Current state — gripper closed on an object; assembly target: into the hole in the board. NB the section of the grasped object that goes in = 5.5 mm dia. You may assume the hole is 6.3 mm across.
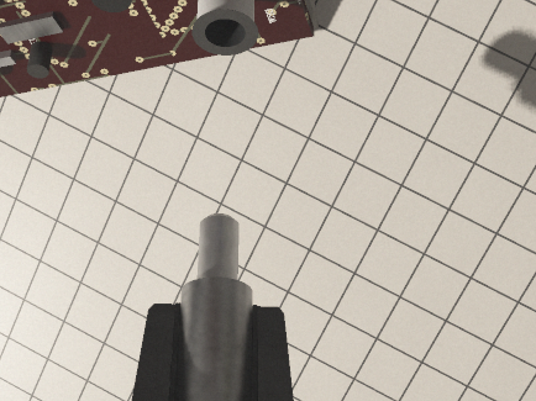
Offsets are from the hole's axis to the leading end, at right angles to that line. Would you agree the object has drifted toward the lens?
No
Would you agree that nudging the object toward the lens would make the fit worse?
No
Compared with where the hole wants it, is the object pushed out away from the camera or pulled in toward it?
Pushed out
